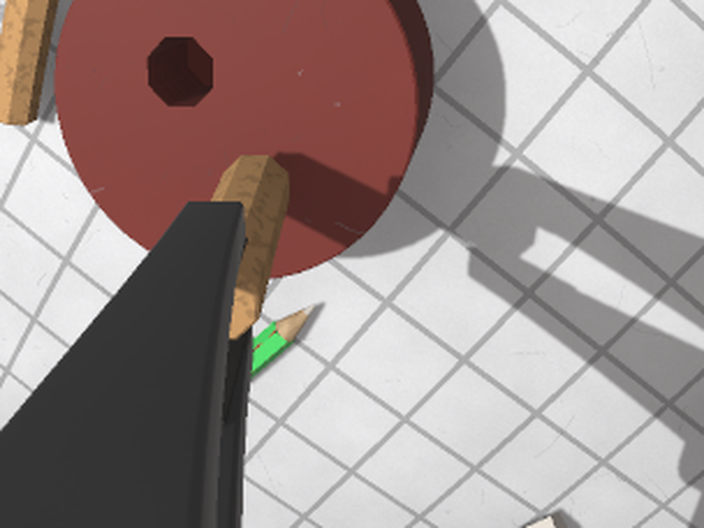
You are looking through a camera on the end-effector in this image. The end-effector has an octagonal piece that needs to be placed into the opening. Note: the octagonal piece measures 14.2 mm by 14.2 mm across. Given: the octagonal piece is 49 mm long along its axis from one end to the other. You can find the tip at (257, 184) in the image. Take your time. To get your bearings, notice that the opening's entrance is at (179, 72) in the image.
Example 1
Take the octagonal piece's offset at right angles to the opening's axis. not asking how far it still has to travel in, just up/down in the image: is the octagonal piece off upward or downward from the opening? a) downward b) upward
a

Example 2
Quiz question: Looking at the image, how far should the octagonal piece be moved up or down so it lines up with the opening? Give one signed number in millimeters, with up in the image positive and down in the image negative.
+23.1 mm

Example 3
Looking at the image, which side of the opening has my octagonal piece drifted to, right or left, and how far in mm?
Right, 20.3 mm

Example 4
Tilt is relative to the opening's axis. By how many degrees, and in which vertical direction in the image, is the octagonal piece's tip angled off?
5° up

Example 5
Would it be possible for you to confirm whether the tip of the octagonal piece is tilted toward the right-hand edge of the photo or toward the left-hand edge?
It is tilted toward the left-hand edge.

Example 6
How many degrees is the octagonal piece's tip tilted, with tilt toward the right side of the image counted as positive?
-9°

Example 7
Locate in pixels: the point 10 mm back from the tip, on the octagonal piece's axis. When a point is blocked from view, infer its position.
(250, 203)

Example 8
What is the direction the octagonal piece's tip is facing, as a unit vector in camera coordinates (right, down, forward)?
[0.02, -0.45, 0.89]

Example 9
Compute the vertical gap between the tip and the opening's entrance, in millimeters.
8.9 mm

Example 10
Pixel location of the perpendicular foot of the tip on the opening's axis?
(164, 79)

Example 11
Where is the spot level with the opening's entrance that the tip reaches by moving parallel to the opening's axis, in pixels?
(268, 172)
